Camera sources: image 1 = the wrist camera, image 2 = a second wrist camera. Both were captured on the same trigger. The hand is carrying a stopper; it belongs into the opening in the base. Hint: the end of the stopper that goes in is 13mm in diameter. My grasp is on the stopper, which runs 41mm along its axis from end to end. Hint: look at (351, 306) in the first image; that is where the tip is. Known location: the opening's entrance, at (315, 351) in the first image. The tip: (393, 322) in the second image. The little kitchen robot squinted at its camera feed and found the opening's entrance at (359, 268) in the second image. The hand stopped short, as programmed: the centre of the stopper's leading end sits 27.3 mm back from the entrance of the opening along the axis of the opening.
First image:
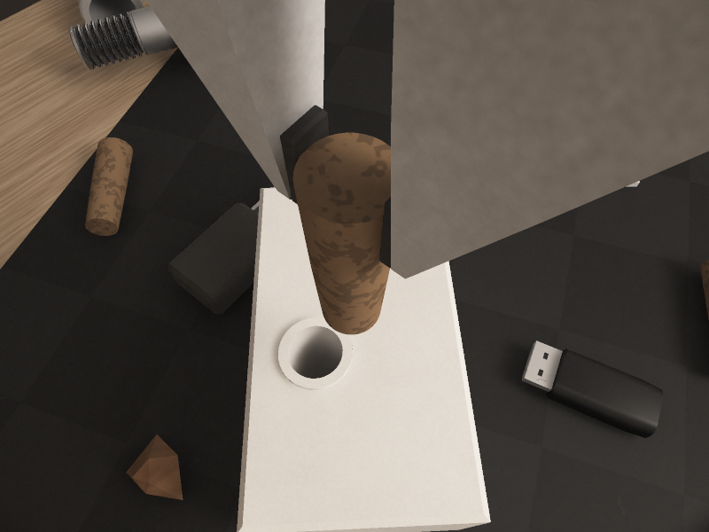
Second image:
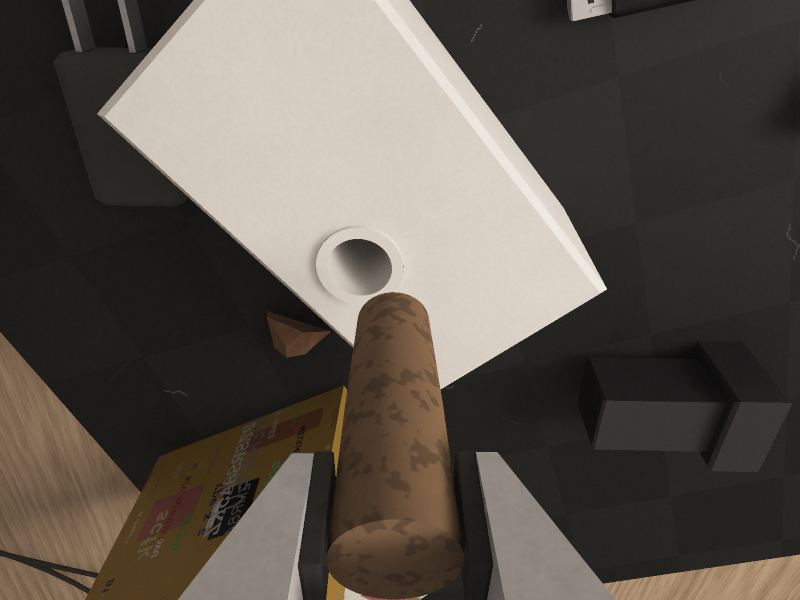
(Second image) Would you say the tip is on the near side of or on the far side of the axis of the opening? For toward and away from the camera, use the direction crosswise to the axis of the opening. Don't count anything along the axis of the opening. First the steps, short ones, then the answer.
The second image: tip at (393, 322), opening at (359, 268)
The first image: tip at (351, 306), opening at (315, 351)
Let g be the gap along the axis, d the offset away from the second image's camera, and s the offset to the right in the second image
s ≈ 7.5 mm
In the second image it looks 7.5 mm out along the axis: 0.5 g + 0.87 d - 0.06 s = 7.5
In the first image it looks 6.3 mm out along the axis: 0.36 g - 0.41 d - 0.84 s = 6.3
Solving: g = 27.4 mm, d = -6.6 mm
Answer: Near side
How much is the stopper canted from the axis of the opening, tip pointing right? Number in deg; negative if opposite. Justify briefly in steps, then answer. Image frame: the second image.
Tip at (393, 322)
30 mm back along its center line: (394, 472)
If it were straight, that would be at (381, 469)
The difference has a component of 13.6 px right
At about 8.57 px/mm, that's 13.6 / 8.57 = 1.6 mm
Its back end leans asin(1.6 / 30) = 3° that way, so its tip points left
Answer: -3
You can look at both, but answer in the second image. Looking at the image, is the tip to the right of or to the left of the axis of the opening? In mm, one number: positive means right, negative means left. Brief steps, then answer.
Tip at (393, 322), opening at (359, 268)
Gap along the axis ≈ 27.3 mm
Pushed straight in, it lands at (399, 245)
Its miss has a component of 36.3 px right
Scale that way ≈ 4.86 px/mm
Offset = 36.3 / 4.86 = 7.5 mm
Answer: 7.5
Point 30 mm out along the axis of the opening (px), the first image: (299, 297)
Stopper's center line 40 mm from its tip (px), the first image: (349, 181)
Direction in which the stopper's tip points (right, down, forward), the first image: [0.00, 0.46, 0.89]
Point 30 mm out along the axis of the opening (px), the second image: (341, 357)
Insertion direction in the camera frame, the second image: [0.04, -0.54, 0.84]
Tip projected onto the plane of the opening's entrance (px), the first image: (355, 354)
